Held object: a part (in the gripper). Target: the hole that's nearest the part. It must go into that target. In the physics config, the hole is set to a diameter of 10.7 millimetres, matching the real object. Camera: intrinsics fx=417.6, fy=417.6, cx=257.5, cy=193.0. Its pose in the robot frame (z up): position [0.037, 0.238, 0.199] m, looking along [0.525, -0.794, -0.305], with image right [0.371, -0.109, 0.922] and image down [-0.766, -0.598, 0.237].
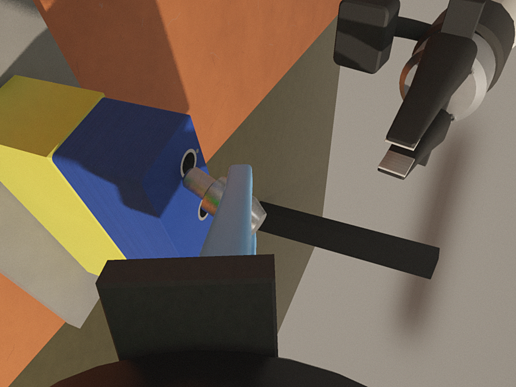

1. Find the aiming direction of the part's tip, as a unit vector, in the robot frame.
[0.23, 0.25, -0.94]
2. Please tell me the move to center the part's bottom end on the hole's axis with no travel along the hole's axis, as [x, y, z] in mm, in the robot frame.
[8.0, -3.1, 0.0]
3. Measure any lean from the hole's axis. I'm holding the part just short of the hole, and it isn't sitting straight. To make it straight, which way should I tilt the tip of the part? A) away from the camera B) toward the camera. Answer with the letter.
A
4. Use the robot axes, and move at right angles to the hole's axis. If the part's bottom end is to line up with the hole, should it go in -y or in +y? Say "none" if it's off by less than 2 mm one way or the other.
-y
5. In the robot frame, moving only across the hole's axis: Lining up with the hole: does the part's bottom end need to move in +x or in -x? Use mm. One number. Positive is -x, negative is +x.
-8
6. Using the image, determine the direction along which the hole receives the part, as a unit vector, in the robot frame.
[0.00, 0.00, -1.00]
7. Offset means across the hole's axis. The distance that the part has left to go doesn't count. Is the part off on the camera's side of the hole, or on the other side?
the camera's side
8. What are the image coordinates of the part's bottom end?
(187, 175)
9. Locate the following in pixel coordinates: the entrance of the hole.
(188, 163)
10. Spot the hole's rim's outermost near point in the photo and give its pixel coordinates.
(183, 162)
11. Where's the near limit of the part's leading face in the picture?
(184, 174)
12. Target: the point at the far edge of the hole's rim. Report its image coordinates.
(193, 165)
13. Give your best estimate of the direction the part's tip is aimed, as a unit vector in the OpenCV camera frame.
[-0.81, -0.55, 0.21]
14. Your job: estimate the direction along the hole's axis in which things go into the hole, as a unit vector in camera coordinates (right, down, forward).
[-0.92, -0.24, 0.30]
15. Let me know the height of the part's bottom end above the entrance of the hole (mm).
5
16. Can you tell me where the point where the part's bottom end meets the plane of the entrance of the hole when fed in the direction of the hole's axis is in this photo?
(178, 172)
